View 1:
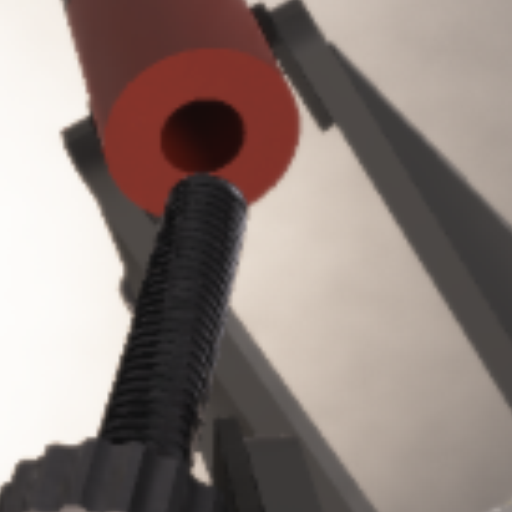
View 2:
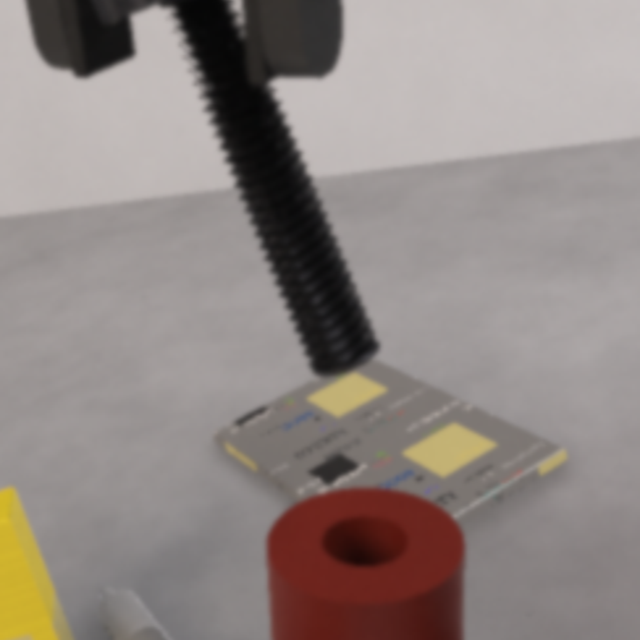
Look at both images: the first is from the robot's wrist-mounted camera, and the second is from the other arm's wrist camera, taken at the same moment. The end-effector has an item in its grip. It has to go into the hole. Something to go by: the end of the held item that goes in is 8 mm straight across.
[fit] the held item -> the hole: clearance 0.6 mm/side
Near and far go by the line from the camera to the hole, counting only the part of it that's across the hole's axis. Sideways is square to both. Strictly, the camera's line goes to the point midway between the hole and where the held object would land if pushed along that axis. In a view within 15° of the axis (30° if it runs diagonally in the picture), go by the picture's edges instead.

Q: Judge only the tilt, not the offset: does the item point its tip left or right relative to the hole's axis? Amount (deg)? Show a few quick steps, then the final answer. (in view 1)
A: Tip at (208, 206)
30 mm back along its center line: (149, 431)
If it were straight, that would be at (288, 424)
The difference has a component of 133.3 px left
At about 12.8 px/mm, that's 133.3 / 12.8 = 10.4 mm
Its rear end leans asin(10.4 / 30) = 20° that way, so its tip points right
Answer: right, 20 deg
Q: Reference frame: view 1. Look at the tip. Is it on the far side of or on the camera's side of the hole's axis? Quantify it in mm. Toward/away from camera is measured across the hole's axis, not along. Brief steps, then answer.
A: View 1: tip at (208, 206), hole at (202, 136)
View 2: tip at (346, 360), hole at (365, 540)
Let g be the gap along the axis, d the offset away from view 1's camera, and s the offset to the right in view 1
s ≈ -2.0 mm
In view 1 it looks 6.2 mm out along the axis: 0.55 g + 0.83 d + 0.01 s = 6.2
In view 2 it looks 18.4 mm out along the axis: 0.82 g - 0.57 d - 0.05 s = 18.4
Solving: g = 18.8 mm, d = -5.0 mm
Answer: camera's side, 5.0 mm
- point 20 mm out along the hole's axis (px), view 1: (246, 247)
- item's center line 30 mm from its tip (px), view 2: (238, 95)
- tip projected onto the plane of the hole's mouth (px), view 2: (350, 513)
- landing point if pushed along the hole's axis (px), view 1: (170, 105)
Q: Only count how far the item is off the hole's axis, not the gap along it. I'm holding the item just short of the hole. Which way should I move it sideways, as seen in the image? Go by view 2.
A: Right.
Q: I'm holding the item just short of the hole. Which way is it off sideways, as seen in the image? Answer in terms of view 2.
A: Left.
